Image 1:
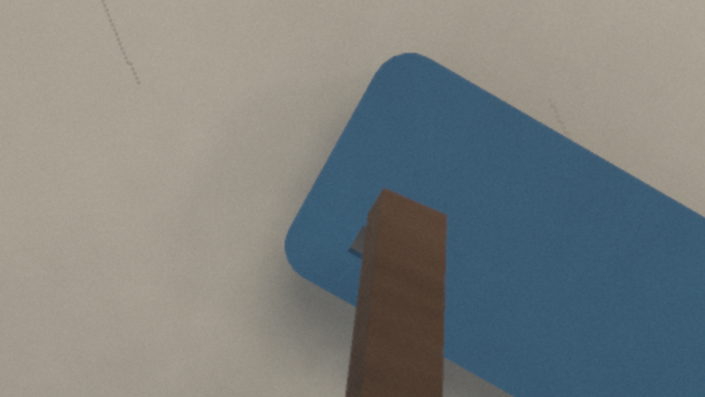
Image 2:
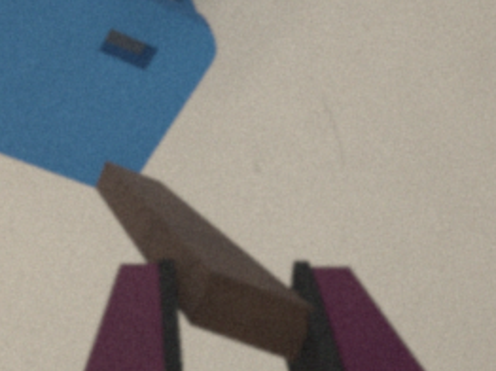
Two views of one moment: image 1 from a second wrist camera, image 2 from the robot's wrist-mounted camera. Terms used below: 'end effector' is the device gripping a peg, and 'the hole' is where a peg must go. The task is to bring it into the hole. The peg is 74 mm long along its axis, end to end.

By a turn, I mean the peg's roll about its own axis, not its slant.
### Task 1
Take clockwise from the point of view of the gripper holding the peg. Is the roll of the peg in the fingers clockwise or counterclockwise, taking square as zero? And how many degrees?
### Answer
Clockwise, 20.9 degrees
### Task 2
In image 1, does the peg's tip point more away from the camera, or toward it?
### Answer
Away
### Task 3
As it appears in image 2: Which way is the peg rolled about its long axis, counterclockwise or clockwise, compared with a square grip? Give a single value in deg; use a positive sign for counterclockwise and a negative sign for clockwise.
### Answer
-20.9
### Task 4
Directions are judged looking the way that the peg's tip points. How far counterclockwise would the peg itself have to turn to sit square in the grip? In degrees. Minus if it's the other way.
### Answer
+20.9
